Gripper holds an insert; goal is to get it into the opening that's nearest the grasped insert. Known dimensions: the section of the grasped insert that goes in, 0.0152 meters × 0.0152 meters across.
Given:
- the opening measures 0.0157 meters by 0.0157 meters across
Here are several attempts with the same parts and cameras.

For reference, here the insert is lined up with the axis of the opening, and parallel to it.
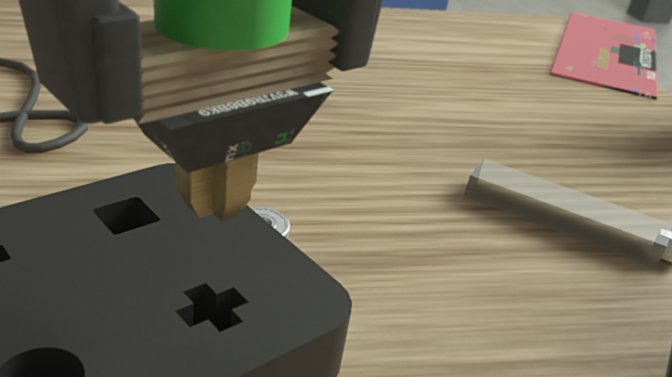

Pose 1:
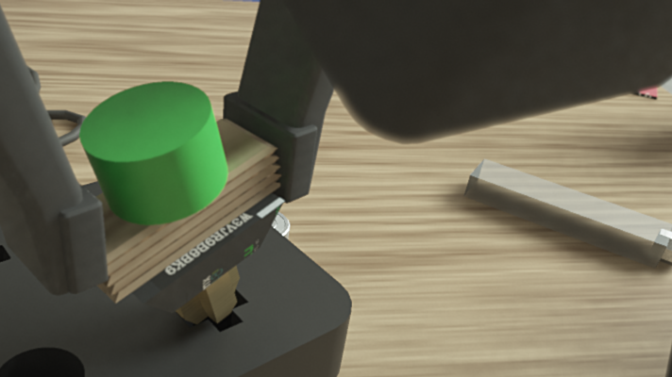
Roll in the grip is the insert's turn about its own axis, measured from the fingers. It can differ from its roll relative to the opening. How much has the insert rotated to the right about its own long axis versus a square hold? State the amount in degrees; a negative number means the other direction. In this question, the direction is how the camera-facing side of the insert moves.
0
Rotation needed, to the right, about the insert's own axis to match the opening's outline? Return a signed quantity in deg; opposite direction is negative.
-5
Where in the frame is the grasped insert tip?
(209, 305)
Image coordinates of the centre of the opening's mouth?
(212, 306)
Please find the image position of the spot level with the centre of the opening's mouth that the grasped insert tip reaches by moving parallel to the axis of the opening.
(209, 311)

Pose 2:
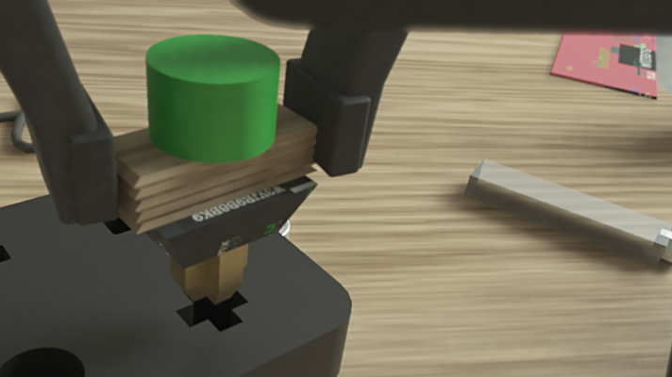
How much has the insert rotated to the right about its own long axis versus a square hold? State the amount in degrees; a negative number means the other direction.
12
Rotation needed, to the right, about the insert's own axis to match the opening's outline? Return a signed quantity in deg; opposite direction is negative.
-2
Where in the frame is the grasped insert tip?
(209, 287)
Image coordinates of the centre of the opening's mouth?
(212, 306)
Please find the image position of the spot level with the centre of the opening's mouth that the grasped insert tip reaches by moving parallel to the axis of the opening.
(208, 319)

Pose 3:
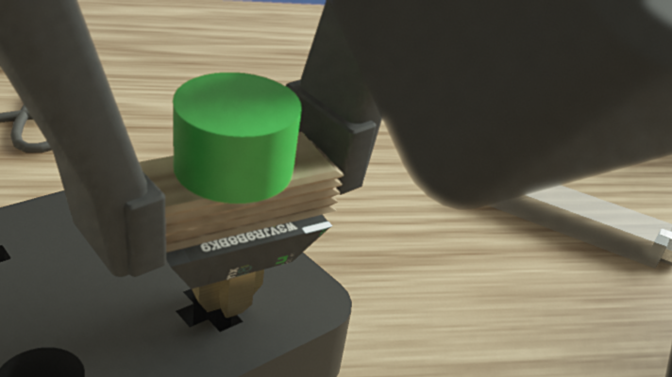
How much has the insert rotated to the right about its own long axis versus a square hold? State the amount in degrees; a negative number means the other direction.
-10
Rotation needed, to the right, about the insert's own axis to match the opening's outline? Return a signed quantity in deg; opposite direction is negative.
10
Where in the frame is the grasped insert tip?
(225, 300)
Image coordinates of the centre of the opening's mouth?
(212, 306)
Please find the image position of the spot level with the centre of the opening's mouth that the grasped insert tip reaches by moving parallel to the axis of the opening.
(225, 303)

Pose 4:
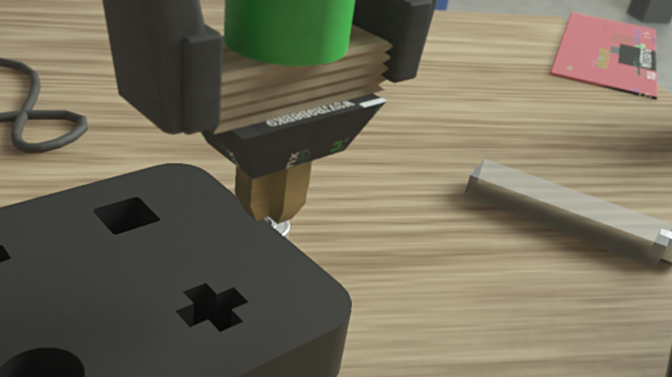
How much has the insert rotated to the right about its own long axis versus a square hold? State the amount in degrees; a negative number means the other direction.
0
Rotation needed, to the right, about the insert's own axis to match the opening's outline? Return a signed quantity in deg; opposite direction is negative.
0
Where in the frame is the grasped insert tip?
(270, 209)
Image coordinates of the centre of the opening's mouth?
(212, 306)
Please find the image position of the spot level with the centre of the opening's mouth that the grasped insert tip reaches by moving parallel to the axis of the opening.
(262, 292)

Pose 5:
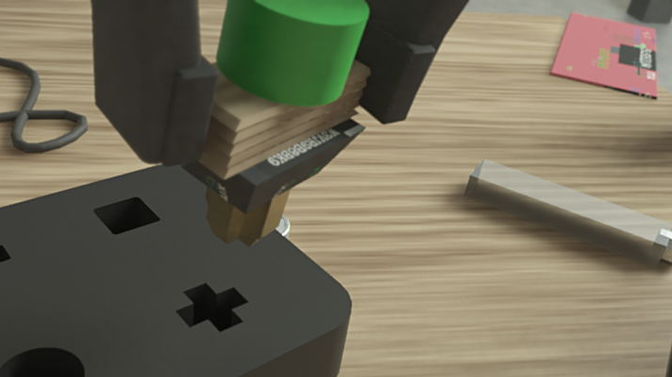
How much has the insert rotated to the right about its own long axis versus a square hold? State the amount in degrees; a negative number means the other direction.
15
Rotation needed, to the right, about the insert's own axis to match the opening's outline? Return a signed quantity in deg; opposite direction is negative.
-15
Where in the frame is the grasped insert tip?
(236, 229)
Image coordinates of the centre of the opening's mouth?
(212, 306)
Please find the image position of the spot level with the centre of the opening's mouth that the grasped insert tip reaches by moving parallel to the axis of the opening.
(232, 307)

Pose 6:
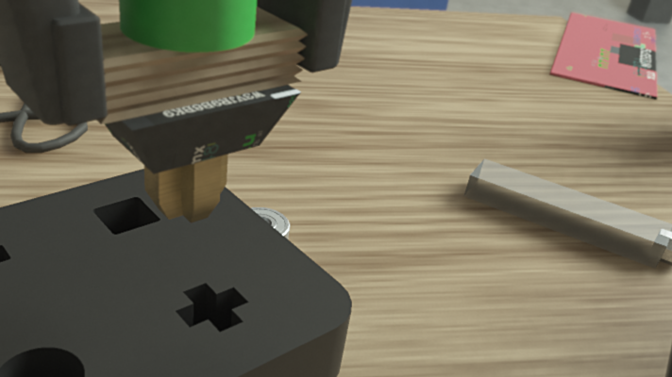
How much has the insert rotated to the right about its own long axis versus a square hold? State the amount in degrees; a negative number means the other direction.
0
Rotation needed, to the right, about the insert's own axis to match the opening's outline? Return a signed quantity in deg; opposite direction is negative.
0
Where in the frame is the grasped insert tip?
(186, 208)
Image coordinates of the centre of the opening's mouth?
(212, 306)
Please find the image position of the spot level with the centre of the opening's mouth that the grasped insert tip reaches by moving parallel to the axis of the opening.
(186, 304)

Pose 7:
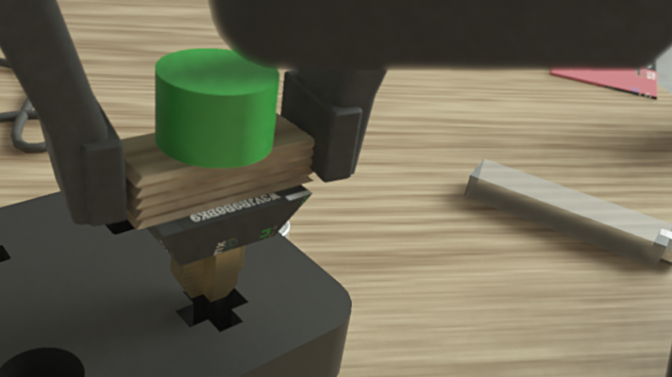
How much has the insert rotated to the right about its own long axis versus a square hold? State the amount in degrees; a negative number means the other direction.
9
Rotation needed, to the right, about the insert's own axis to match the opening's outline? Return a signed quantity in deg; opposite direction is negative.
2
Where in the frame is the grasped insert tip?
(206, 286)
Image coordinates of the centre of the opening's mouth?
(212, 306)
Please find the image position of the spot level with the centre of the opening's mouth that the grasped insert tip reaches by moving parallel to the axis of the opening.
(206, 299)
